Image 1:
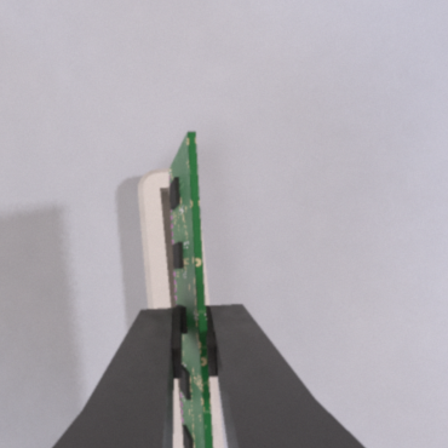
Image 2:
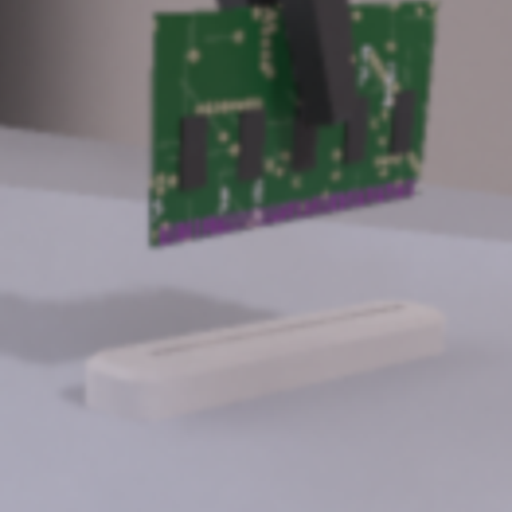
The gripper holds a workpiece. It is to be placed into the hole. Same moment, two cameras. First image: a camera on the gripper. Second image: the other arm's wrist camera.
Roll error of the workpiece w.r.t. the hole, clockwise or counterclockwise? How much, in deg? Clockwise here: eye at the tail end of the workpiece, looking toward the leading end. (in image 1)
2° clockwise
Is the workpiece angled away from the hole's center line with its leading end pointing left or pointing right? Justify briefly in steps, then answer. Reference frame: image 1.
Leading end at (179, 312)
30 mm back along its center line: (195, 321)
If it were straight, that would be at (184, 311)
The difference has a component of 10.4 px right
At about 4.98 px/mm, that's 10.4 / 4.98 = 2.1 mm
Its tail end leans asin(2.1 / 30) = 4° that way, so its leading end points left
Answer: Left
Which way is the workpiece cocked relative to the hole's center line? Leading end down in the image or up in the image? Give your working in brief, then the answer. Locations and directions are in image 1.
Leading end at (179, 312)
30 mm back along its center line: (195, 321)
If it were straight, that would be at (184, 311)
The difference has a component of 10.6 px down in the image
At about 5.0 px/mm, that's 10.6 / 5.0 = 2.1 mm
Its tail end leans asin(2.1 / 30) = 4° that way, so its leading end points up in the image
Answer: Up
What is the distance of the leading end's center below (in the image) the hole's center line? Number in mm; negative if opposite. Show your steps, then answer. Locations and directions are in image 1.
Leading end at (179, 312), hole at (176, 312)
Gap along the axis ≈ 21.5 mm
Pushed straight in, it lands at (176, 313)
Its miss has a component of 0.9 px down in the image
Scale that way ≈ 3.5 px/mm
Offset = 0.9 / 3.5 = 0.3 mm
Answer: +0.3
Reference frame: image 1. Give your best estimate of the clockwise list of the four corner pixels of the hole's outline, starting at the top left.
(159, 189), (169, 188), (193, 442), (183, 443)
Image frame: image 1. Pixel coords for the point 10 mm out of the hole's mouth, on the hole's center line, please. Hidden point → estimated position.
(177, 312)
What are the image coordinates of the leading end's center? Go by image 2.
(296, 219)
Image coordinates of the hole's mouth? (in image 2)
(289, 327)
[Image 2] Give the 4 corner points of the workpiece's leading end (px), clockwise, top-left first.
(154, 246), (409, 196), (415, 197), (160, 248)
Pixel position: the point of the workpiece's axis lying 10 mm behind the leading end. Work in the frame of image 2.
(299, 168)
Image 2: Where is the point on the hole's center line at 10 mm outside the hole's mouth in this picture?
(293, 278)
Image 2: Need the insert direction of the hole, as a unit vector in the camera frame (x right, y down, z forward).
[-0.05, 0.96, 0.29]
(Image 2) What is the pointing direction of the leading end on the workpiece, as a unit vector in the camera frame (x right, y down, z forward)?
[-0.04, 0.92, 0.38]
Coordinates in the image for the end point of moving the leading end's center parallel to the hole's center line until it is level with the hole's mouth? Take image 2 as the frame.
(288, 327)
